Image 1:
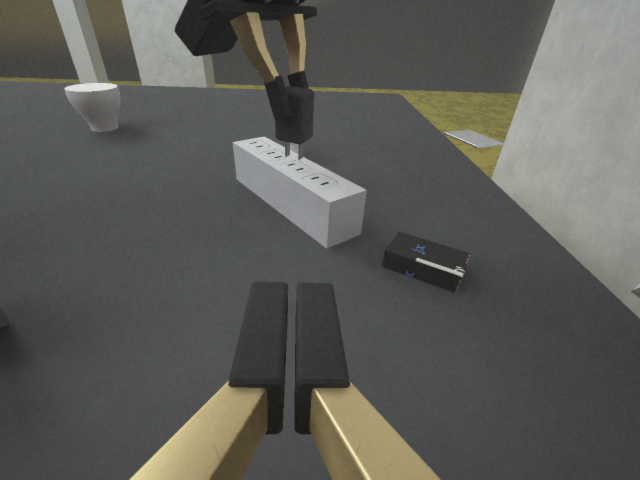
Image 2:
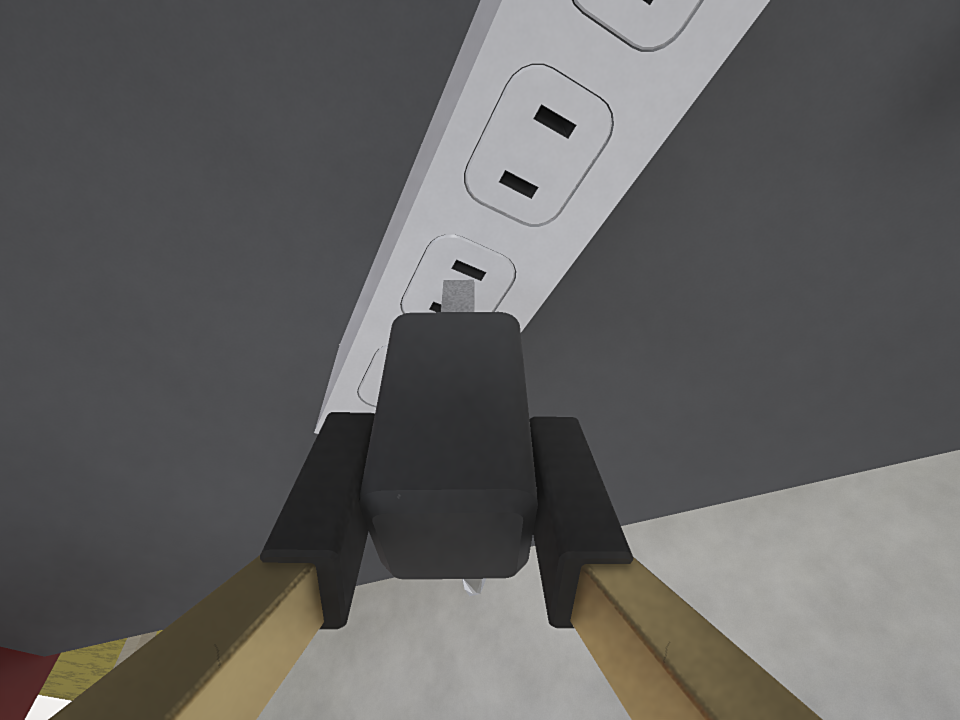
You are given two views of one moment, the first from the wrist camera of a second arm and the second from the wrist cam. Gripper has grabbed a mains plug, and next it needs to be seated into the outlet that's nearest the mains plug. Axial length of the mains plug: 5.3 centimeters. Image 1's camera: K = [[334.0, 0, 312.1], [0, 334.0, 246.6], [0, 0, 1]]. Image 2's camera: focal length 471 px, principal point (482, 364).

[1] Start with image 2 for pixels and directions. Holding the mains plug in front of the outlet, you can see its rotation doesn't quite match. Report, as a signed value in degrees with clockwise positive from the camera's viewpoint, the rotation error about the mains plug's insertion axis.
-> -27 degrees
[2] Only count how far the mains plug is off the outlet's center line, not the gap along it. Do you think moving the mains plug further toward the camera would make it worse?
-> Yes
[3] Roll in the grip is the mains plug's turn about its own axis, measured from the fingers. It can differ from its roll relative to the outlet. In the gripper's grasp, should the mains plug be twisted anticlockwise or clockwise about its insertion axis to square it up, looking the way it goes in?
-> Clockwise
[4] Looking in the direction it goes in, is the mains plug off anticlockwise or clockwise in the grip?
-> anticlockwise
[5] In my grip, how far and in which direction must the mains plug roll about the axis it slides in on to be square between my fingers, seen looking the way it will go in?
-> 4° clockwise
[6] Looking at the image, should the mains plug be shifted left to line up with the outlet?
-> Yes
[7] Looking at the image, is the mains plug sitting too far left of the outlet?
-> No
